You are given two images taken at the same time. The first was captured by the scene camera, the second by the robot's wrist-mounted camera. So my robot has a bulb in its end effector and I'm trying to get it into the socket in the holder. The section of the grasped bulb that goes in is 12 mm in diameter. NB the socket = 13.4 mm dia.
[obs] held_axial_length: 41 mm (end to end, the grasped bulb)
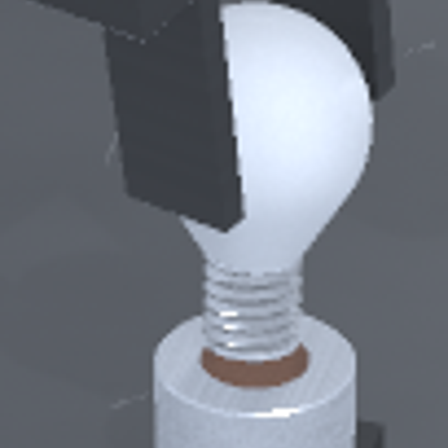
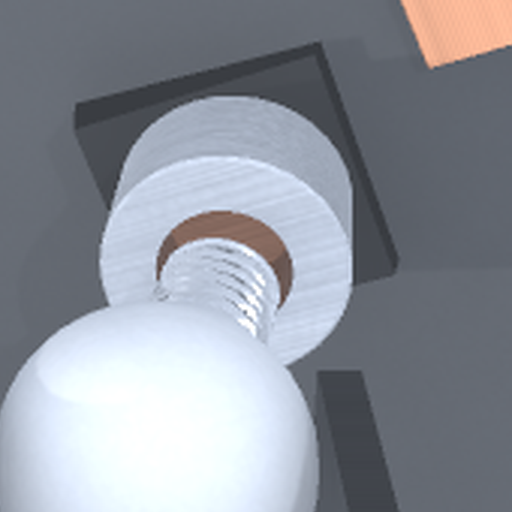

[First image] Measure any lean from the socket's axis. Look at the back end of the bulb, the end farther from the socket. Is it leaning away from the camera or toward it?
Away
